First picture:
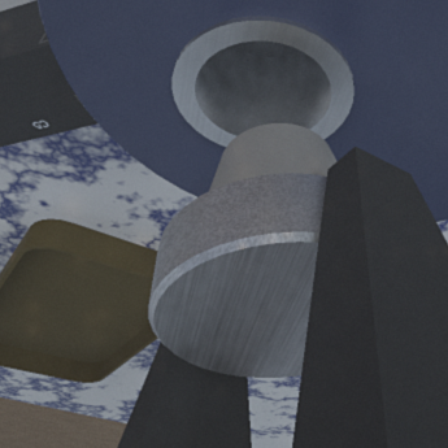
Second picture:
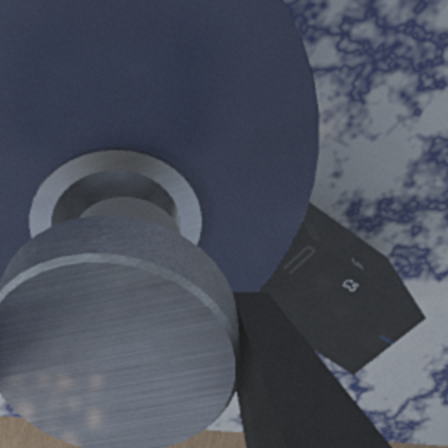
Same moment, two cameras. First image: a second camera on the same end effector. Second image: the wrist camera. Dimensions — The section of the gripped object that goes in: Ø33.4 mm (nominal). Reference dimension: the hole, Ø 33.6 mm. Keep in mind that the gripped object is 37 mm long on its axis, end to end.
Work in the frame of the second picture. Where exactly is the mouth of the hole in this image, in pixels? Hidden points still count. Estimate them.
(115, 226)
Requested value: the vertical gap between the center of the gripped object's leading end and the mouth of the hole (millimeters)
17.2
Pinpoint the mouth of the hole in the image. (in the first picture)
(263, 95)
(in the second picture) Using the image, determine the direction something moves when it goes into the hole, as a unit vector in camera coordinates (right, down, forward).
[0.00, -0.45, 0.89]
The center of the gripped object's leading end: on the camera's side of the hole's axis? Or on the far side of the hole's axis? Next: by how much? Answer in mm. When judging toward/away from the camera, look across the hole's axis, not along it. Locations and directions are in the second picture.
6.5 mm to the camera's side
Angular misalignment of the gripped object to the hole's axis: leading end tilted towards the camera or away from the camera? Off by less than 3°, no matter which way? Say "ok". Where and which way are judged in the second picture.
ok
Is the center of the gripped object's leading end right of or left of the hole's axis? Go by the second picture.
right
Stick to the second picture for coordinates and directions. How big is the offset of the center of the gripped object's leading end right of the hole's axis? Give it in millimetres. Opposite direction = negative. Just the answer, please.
2.8
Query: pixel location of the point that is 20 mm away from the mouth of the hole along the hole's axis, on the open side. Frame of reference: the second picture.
(115, 275)
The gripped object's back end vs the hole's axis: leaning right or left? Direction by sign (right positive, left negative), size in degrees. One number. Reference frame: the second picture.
-6.7
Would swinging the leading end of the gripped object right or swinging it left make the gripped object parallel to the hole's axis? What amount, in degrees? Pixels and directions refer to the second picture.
6.7° left
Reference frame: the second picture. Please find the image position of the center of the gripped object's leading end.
(127, 245)
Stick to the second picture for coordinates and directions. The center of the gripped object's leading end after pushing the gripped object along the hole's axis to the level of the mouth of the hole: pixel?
(125, 204)
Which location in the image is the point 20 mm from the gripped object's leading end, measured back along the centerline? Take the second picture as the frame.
(117, 302)
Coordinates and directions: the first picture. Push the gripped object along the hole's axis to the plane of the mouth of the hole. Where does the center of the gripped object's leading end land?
(279, 112)
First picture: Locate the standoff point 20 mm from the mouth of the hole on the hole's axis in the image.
(258, 158)
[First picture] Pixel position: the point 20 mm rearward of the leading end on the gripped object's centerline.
(281, 238)
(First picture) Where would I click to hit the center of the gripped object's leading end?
(277, 165)
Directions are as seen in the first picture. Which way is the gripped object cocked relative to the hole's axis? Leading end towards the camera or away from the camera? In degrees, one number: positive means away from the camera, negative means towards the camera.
5.2
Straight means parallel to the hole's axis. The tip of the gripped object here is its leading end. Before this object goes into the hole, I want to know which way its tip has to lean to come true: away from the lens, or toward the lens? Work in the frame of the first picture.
Toward the lens
